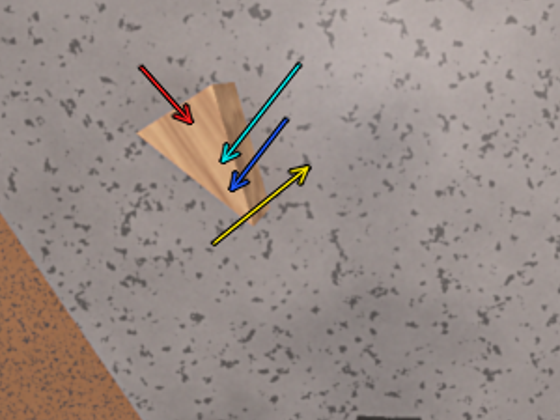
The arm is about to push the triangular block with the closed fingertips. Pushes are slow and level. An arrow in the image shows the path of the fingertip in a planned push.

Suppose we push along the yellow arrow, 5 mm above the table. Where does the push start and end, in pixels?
From (213, 243) to (307, 167)

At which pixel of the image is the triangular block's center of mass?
(213, 144)

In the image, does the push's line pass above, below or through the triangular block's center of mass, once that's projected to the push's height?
Below it

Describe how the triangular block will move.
It slides, and turns counterclockwise by about 50° (seen from above).
